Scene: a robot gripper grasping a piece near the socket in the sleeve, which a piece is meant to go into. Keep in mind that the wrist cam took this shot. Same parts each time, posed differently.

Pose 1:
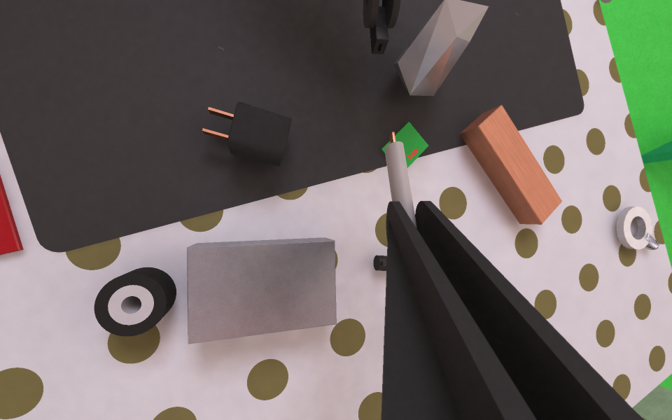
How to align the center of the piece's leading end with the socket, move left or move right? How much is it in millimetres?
left, 2.0 mm
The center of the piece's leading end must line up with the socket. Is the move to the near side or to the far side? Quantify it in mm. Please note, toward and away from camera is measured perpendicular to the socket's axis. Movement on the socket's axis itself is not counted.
near side, 2.2 mm
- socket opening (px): (380, 47)

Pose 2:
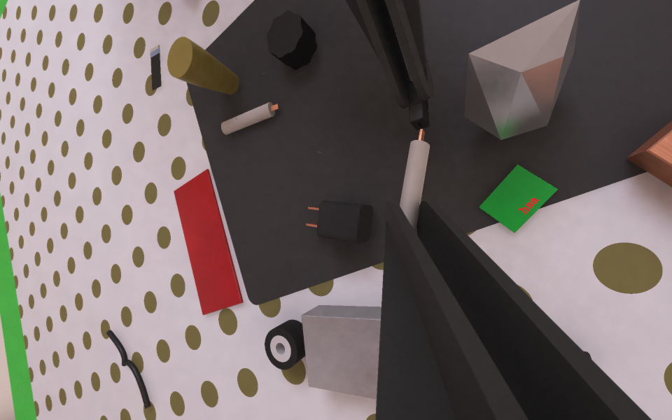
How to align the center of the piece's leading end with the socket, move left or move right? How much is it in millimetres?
left, 1.3 mm
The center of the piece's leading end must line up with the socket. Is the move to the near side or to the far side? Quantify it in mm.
far side, 3.8 mm
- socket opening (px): (419, 124)

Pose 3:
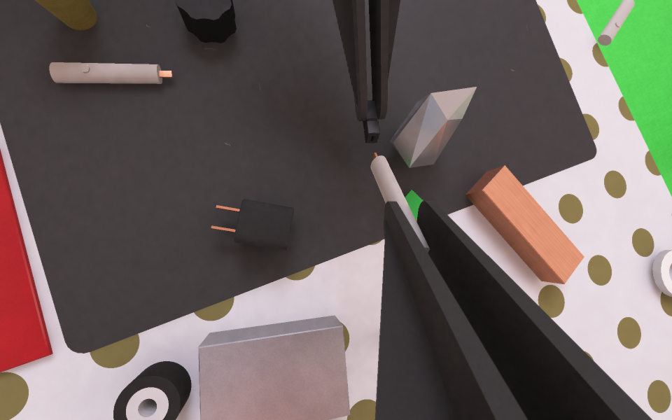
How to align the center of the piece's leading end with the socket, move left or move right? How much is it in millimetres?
right, 0.3 mm
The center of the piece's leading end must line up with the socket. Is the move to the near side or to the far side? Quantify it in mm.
near side, 1.8 mm
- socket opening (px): (372, 138)

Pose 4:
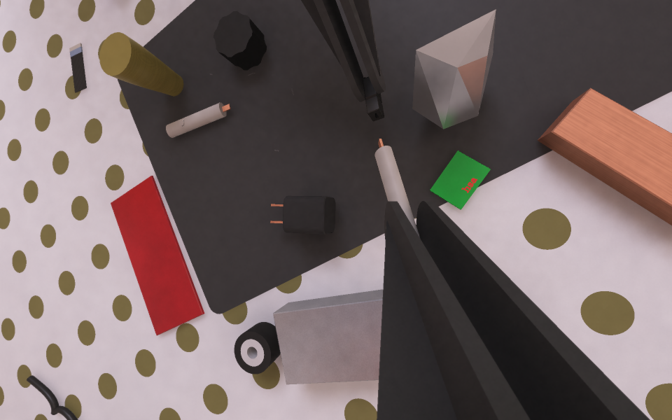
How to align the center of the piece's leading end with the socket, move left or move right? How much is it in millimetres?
right, 0.1 mm
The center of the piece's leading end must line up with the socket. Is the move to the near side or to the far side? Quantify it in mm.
far side, 4.0 mm
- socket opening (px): (376, 115)

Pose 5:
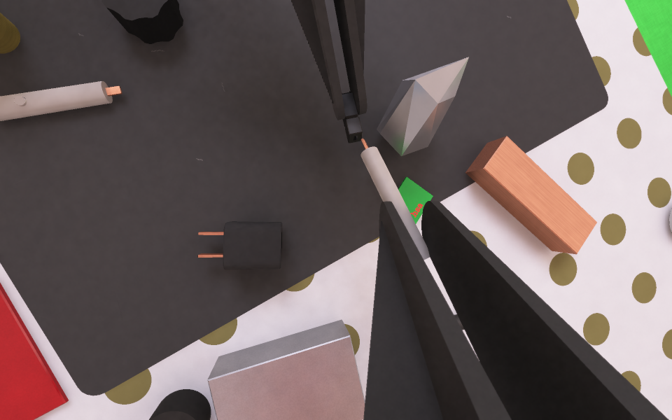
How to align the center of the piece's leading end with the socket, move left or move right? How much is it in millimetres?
left, 3.4 mm
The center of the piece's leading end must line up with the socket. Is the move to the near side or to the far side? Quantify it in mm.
near side, 0.8 mm
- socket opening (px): (355, 138)
